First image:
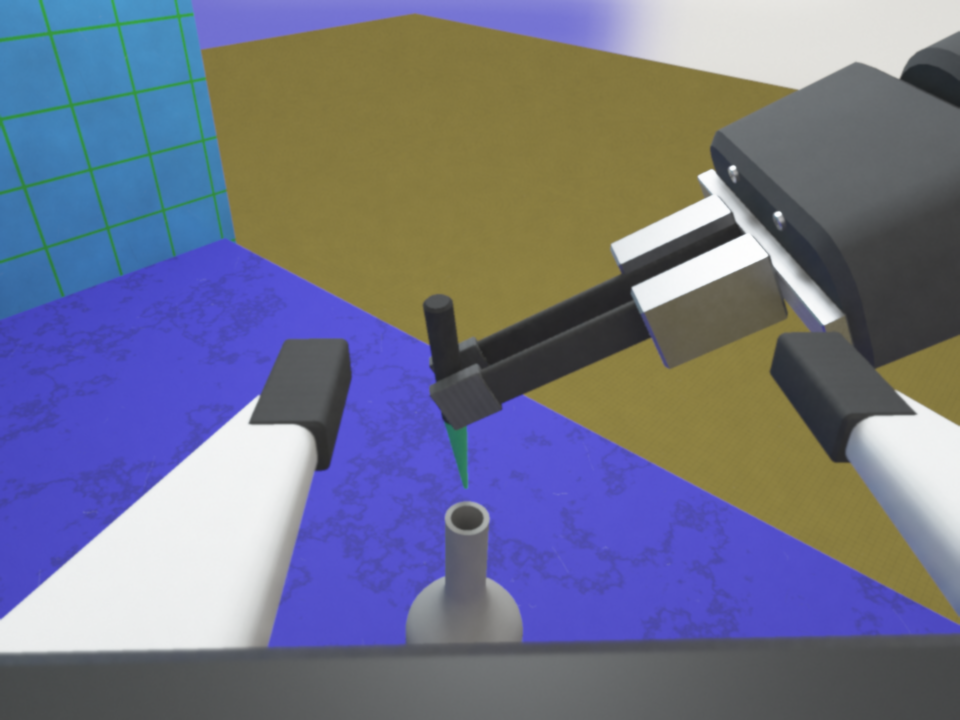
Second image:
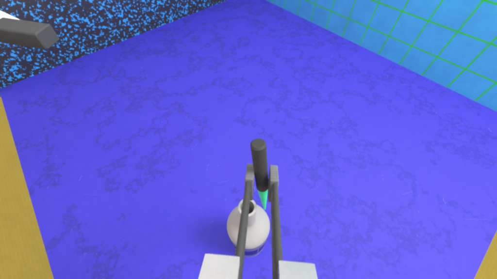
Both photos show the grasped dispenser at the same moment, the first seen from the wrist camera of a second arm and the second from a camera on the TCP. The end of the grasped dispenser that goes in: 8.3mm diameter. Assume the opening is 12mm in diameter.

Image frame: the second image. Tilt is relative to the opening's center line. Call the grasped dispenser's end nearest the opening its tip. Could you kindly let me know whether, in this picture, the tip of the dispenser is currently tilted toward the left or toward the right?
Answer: The tip is tilted toward the right.
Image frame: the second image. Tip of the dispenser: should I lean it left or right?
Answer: Left.
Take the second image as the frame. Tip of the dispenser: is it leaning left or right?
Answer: Right.
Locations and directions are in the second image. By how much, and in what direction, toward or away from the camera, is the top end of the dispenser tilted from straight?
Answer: 7° away from the camera
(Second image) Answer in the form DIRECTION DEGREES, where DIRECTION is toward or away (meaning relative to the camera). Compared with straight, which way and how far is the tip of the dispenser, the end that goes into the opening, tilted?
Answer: toward 7
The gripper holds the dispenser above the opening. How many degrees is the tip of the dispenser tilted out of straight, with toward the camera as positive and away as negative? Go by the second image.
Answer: +7°
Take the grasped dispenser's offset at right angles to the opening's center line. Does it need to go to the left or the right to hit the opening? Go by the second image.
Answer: left
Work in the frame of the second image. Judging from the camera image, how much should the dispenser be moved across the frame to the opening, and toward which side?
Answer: 15 mm toward the left
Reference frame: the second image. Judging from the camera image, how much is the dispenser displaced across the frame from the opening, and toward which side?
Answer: 15 mm toward the right
